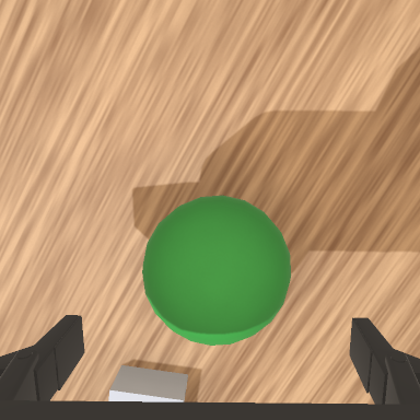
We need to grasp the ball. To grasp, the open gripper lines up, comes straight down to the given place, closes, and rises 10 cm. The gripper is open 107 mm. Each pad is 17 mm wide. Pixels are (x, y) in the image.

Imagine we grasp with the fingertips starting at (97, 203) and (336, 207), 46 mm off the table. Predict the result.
It slips out as the fingers close.
